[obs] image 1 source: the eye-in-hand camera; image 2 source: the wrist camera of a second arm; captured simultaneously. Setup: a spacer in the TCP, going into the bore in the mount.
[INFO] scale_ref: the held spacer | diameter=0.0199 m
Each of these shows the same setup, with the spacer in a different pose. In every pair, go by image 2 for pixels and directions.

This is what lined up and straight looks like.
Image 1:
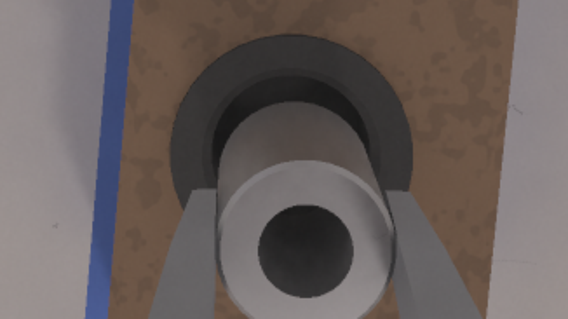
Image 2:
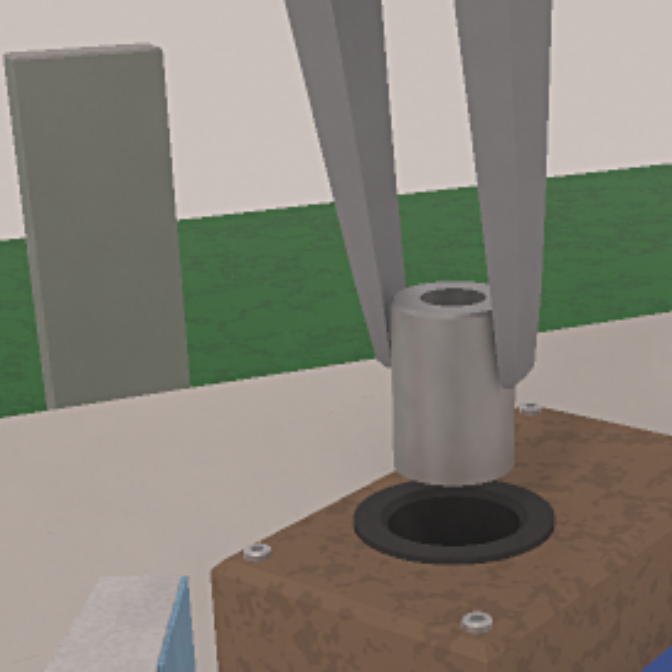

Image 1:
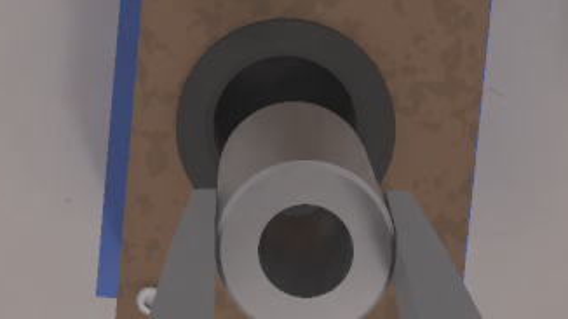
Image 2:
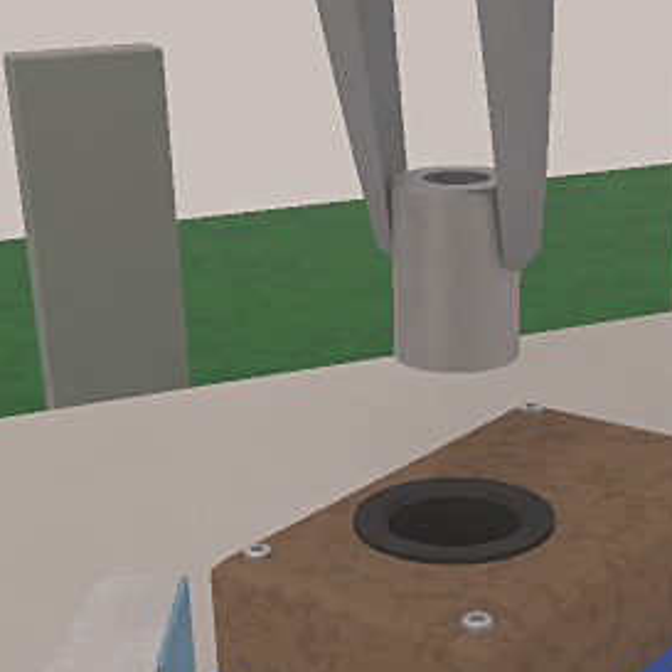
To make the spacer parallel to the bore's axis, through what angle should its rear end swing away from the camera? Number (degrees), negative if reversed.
0.0

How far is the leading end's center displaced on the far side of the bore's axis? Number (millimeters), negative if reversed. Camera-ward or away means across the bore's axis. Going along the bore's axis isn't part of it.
0.7
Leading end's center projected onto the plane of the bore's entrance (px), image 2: (457, 513)

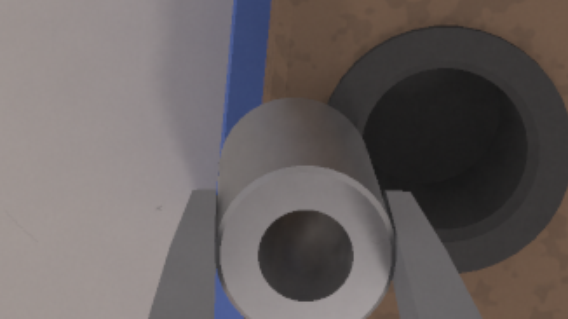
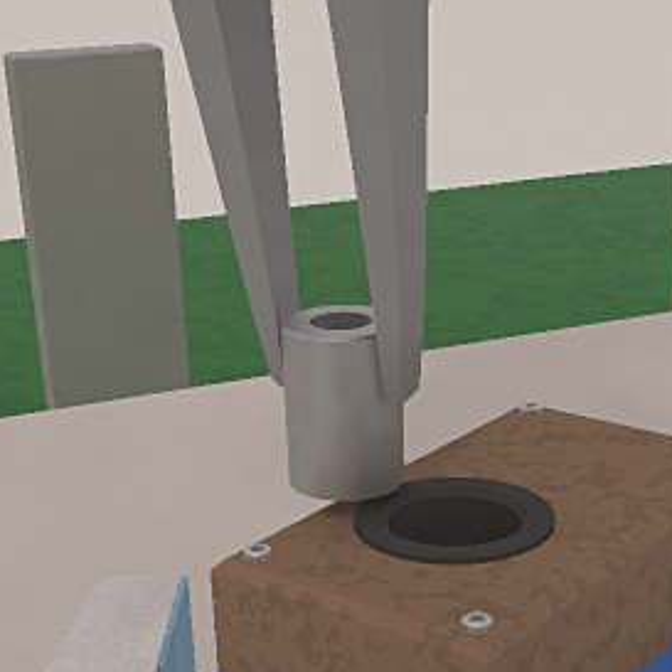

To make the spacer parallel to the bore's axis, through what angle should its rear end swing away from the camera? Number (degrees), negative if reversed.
0.0

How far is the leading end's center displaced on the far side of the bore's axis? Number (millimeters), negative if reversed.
9.4
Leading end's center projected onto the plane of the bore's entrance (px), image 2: (347, 495)
